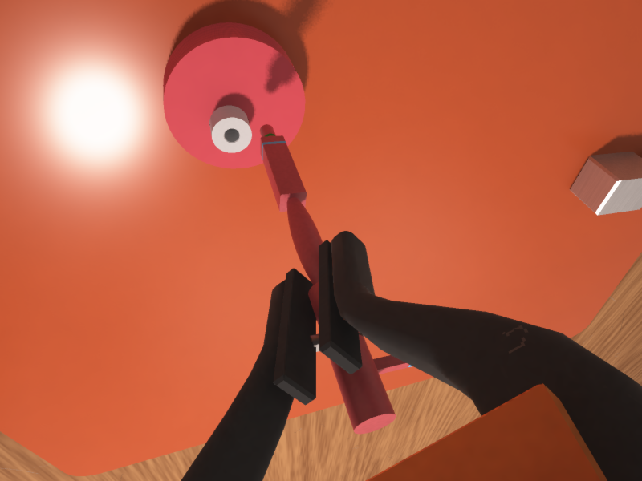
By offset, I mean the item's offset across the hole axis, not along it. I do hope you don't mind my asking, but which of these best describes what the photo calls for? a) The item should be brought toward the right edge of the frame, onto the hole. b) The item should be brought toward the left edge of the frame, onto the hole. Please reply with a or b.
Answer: b
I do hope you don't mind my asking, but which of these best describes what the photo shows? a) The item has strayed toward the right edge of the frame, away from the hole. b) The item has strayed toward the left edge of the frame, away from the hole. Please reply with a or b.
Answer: a
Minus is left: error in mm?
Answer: 10 mm
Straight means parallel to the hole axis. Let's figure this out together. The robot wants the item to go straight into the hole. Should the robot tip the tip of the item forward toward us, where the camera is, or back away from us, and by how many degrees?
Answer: Back away from us, 3 degrees.
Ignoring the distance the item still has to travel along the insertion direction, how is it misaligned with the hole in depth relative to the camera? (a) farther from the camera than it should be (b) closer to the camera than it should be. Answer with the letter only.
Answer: b
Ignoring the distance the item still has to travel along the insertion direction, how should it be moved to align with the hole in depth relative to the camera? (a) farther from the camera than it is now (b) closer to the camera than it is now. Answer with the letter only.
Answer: a
